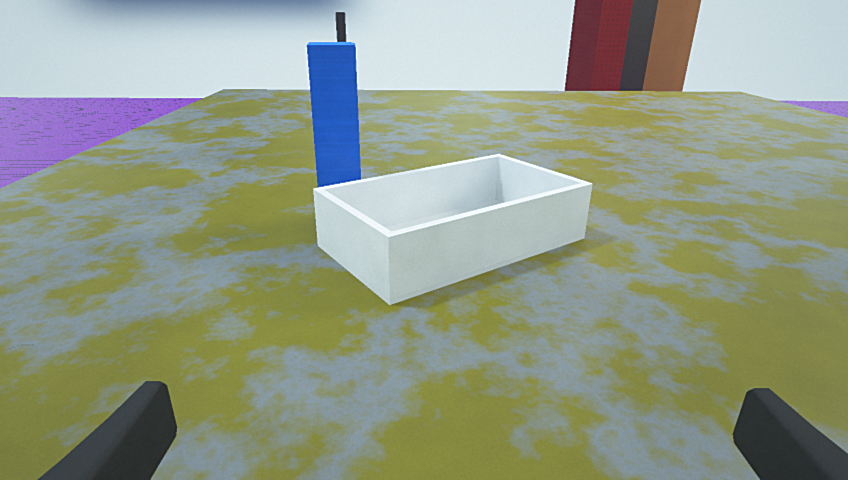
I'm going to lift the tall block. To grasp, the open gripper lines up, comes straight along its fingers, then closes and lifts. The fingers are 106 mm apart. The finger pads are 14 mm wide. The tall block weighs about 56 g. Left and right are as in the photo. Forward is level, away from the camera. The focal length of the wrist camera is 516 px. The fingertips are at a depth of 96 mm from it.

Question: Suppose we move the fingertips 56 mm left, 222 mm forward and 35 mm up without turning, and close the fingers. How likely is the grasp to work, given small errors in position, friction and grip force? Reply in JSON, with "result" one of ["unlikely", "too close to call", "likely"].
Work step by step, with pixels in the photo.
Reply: Open fingertips: [237, 73] and [429, 75]
Their height above the table: 86 mm
Way in: clear.
The fingers overlap it by 19 mm from their tips.
Width at the pads: 26 mm
Once gripped, the pads press on it head-on.
Weight: about 56 g
Center of mass: [337, 139]
The pads can hold that.
Answer: {"result": "likely"}

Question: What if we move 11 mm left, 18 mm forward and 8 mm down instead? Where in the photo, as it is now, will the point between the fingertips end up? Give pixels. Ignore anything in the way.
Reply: [399, 379]

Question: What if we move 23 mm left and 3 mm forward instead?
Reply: [335, 396]

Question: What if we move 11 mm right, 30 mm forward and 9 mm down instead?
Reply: [491, 351]
